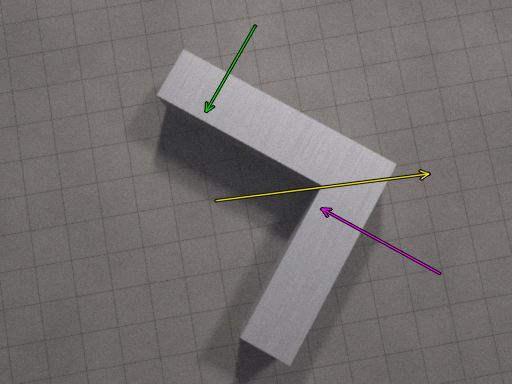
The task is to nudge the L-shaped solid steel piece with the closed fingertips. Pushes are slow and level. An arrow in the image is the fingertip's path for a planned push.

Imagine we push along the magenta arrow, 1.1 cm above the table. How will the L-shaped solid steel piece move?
It slides along with almost no turn.

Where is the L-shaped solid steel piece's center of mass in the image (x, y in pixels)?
[286, 189]
